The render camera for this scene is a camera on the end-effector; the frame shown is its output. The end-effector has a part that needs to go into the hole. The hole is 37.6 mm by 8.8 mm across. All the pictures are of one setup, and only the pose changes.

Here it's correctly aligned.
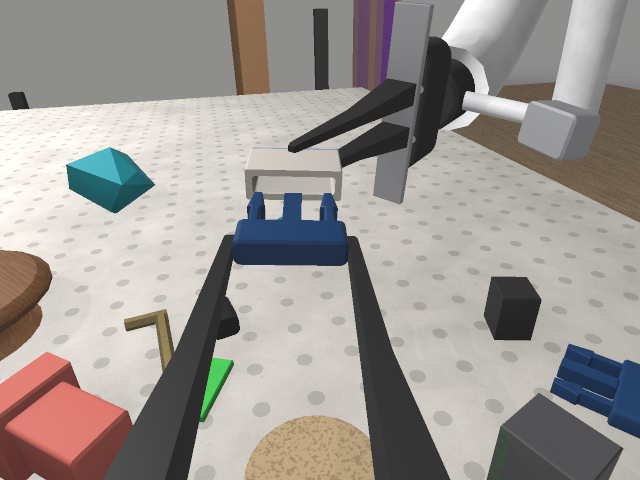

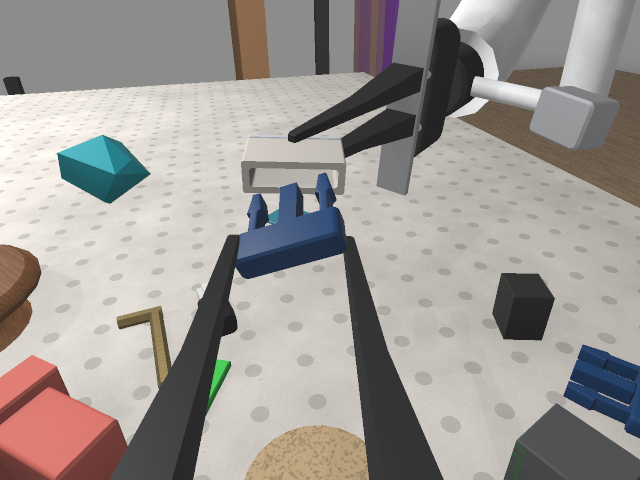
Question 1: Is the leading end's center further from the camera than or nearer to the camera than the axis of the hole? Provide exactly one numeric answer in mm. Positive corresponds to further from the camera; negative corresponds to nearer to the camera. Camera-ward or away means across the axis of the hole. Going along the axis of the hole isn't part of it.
3.5
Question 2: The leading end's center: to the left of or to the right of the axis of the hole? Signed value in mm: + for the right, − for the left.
-0.6
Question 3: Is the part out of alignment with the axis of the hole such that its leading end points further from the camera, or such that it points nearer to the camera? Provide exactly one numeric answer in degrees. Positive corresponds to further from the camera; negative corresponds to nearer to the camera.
-7
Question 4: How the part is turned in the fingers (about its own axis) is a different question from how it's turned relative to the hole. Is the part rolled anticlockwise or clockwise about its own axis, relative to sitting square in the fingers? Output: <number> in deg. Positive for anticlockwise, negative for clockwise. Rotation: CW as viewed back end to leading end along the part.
22
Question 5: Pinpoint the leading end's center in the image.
(291, 191)
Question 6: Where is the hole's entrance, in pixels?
(293, 178)

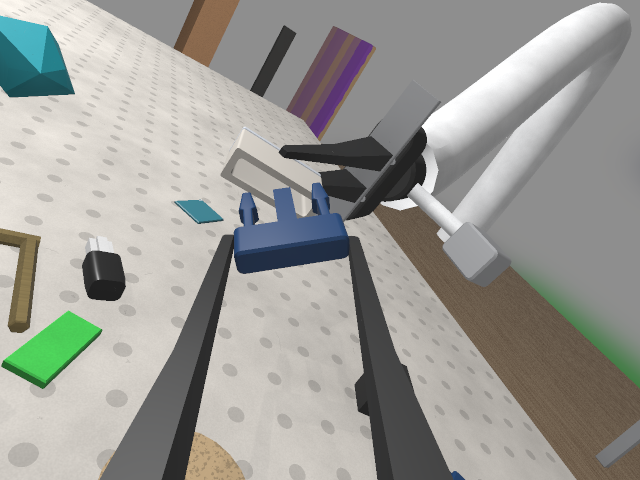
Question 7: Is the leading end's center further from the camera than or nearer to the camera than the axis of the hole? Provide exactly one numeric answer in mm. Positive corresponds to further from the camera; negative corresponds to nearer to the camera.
1.2
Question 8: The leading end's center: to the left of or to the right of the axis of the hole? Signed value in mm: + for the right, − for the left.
3.9
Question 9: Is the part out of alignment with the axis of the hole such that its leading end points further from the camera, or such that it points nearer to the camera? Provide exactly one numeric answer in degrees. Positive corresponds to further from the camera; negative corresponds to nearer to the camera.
-6
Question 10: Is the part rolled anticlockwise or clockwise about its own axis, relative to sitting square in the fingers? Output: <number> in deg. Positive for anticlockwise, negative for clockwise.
6
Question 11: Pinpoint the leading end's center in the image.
(282, 195)
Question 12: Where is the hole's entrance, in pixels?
(273, 188)

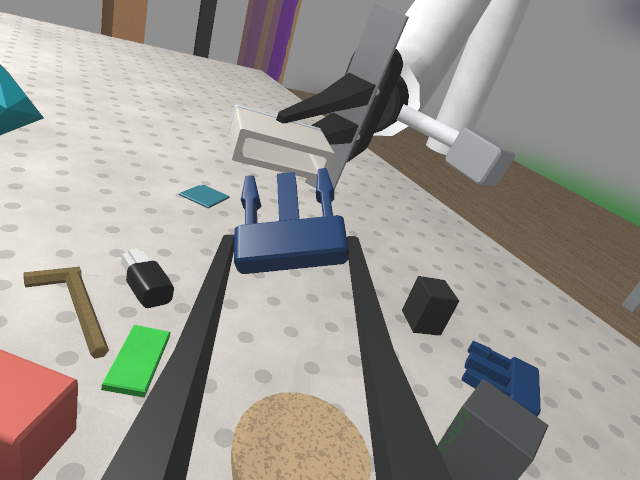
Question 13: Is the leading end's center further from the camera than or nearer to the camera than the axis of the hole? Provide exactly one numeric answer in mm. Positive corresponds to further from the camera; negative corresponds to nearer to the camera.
0.4
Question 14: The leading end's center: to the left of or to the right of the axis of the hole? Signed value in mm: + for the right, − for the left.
-2.4
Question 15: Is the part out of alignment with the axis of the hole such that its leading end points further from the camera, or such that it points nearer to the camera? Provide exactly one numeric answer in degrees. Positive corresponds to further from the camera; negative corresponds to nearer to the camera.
-17
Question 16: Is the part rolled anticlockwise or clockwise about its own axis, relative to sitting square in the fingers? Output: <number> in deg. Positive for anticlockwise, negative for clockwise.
5
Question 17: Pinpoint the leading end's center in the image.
(286, 178)
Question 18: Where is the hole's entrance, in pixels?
(285, 157)

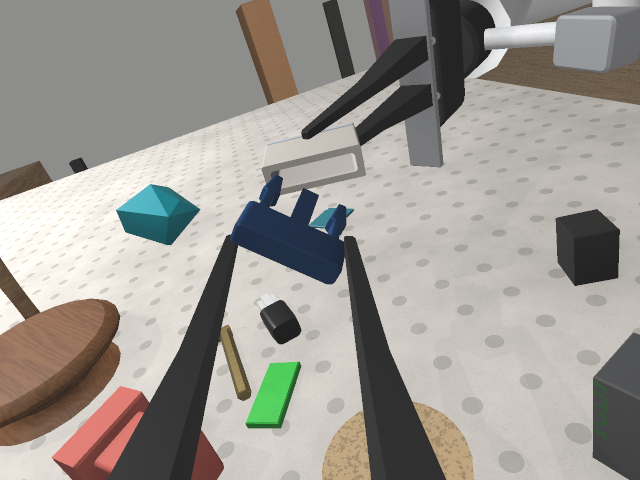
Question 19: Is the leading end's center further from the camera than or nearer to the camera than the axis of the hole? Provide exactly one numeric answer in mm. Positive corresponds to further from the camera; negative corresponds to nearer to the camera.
7.1
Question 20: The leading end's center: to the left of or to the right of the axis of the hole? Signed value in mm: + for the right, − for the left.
-2.9
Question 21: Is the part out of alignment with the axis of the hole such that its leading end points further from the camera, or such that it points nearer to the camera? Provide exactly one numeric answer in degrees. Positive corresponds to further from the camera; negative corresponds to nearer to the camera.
-3
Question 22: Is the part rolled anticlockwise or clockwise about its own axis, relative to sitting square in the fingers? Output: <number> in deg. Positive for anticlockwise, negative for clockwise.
-21
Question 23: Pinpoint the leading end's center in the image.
(308, 197)
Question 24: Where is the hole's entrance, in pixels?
(314, 171)
